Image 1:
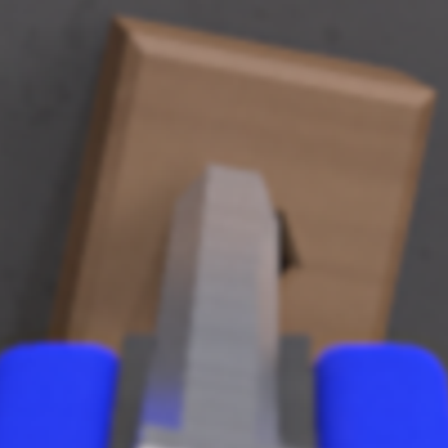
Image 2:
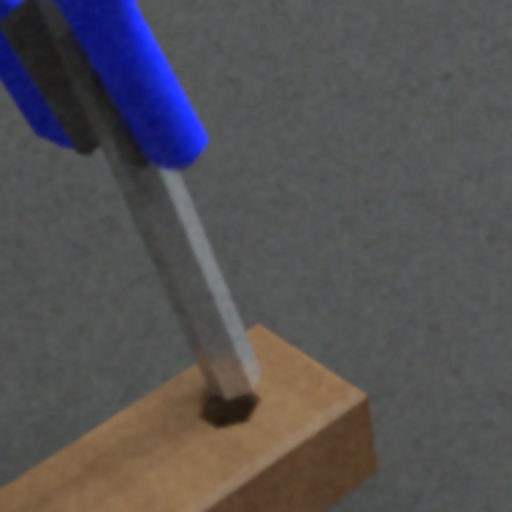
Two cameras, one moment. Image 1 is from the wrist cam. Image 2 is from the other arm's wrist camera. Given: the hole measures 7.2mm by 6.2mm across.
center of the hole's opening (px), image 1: (240, 258)
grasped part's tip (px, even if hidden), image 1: (226, 210)
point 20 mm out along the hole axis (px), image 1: (285, 316)
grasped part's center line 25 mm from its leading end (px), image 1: (219, 304)
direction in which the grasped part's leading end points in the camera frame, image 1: [0.00, -0.20, 0.98]
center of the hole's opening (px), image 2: (226, 406)
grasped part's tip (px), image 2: (236, 383)
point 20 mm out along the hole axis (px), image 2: (196, 278)
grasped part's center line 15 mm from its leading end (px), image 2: (196, 289)
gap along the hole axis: 0.6 mm
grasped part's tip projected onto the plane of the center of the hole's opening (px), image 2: (237, 387)
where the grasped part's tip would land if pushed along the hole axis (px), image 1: (225, 209)

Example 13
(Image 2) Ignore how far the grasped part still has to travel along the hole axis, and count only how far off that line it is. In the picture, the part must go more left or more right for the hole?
More left

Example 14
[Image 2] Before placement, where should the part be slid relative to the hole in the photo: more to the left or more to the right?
It should be slid more to the left.

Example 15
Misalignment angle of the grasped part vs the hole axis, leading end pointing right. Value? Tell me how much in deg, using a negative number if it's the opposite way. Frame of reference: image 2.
+8

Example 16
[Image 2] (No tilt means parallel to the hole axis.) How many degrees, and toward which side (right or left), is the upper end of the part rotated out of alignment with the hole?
8° to the left

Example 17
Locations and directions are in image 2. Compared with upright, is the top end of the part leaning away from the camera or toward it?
away

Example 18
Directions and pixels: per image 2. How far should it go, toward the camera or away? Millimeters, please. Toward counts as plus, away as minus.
+3.0 mm

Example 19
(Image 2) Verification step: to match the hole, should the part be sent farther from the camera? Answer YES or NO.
NO
